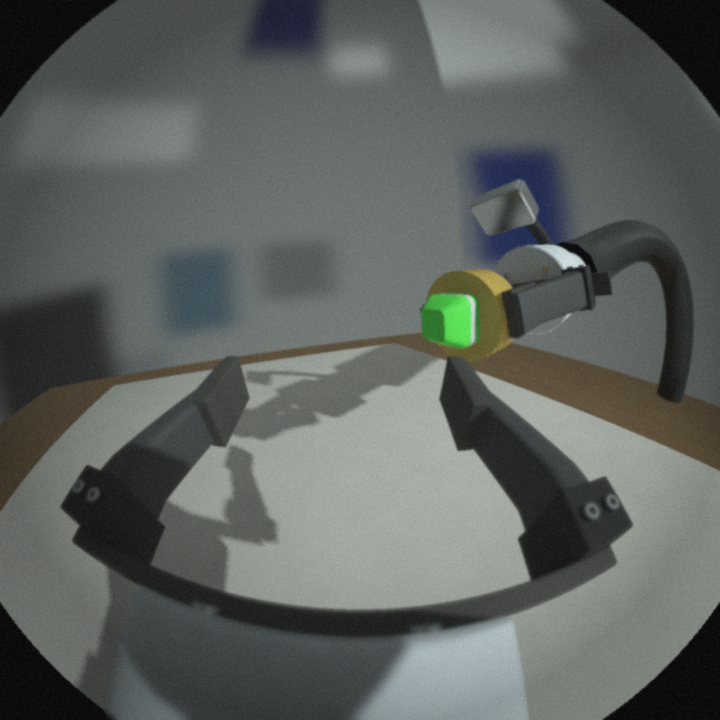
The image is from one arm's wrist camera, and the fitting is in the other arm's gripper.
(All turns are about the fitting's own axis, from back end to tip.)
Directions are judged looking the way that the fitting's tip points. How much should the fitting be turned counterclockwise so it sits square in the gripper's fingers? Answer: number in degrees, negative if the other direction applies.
-11

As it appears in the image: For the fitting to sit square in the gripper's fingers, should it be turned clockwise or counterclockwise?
Counterclockwise

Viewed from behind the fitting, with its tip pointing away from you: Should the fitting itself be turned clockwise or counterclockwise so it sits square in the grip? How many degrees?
11° clockwise
